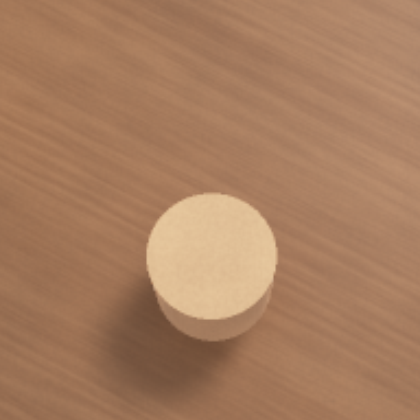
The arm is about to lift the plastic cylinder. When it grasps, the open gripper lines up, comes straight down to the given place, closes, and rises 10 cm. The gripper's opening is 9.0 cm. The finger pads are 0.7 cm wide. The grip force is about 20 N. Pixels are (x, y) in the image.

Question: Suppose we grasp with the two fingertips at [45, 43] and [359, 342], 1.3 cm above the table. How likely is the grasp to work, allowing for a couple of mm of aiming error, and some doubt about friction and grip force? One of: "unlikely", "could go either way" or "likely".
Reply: could go either way
